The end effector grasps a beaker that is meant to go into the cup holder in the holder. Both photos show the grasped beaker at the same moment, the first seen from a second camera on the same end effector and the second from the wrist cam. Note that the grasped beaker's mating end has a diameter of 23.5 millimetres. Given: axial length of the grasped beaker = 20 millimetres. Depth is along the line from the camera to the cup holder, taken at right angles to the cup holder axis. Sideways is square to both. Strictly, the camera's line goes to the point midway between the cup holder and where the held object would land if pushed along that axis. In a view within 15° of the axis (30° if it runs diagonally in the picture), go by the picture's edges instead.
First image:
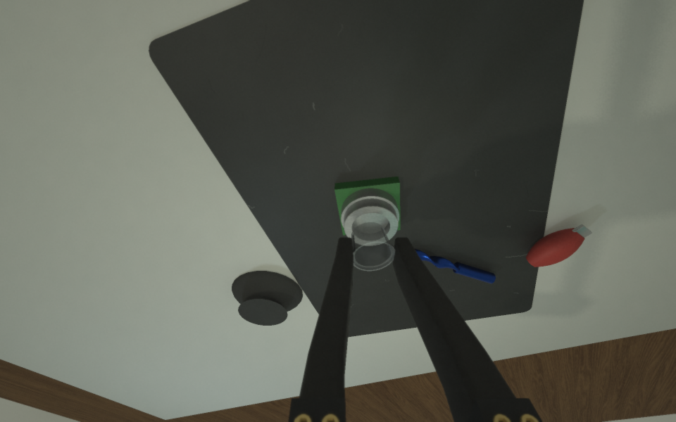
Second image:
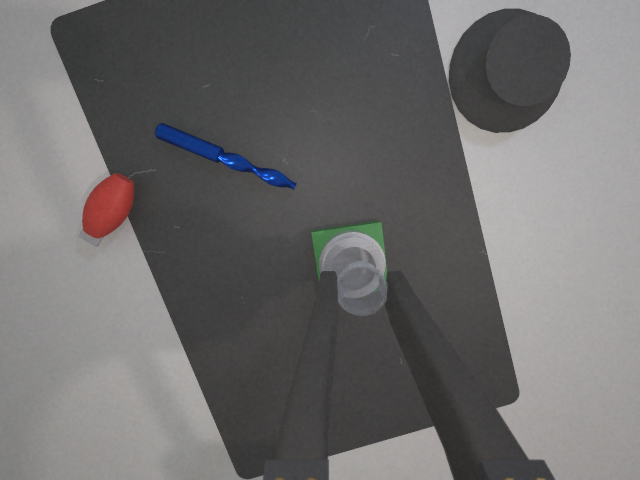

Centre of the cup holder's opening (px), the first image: (370, 227)
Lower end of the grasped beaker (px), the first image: (368, 234)
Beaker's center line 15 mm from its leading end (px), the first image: (372, 250)
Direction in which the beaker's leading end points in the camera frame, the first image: [-0.10, -0.66, 0.75]
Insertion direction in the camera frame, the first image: [0.02, -0.65, 0.76]
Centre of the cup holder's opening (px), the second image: (353, 268)
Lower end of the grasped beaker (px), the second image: (360, 280)
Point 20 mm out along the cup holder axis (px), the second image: (357, 277)
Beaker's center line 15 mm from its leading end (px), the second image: (361, 287)
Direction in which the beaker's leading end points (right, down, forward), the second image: [0.10, -0.17, 0.98]
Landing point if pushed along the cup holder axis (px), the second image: (358, 274)
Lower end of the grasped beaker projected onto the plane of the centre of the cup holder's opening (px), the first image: (367, 223)

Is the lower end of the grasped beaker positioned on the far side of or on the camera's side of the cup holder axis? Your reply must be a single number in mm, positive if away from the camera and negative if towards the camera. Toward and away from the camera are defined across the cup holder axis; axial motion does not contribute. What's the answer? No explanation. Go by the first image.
-4.5

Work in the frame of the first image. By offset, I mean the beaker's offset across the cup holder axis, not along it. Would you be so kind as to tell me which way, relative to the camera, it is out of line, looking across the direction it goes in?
Toward the camera

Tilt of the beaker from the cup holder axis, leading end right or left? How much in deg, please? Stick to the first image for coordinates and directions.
6 degrees left

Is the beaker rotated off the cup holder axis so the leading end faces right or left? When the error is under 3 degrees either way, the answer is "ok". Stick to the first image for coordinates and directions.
Left
